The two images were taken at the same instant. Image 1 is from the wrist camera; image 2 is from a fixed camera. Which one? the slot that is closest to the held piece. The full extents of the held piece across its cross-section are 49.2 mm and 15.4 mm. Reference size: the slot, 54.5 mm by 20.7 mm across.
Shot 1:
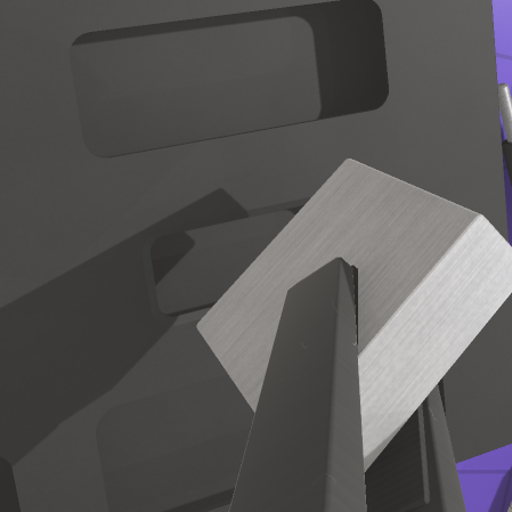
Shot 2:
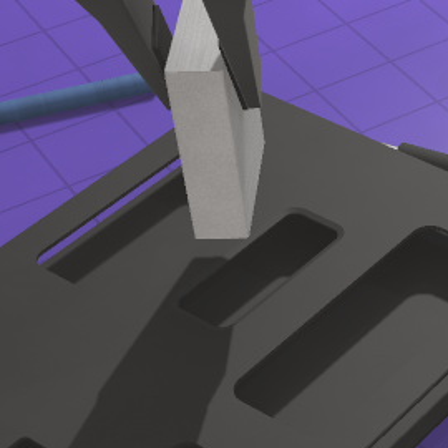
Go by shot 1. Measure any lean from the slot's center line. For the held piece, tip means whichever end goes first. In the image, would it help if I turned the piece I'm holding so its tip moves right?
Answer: Yes

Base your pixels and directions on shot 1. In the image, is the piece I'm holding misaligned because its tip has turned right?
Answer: No

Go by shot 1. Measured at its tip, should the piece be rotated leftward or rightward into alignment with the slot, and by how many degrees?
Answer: Rightward, 2°

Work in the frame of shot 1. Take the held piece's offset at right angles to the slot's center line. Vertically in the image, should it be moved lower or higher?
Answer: Lower

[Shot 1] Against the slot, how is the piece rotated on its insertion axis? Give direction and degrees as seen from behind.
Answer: Anticlockwise 37°
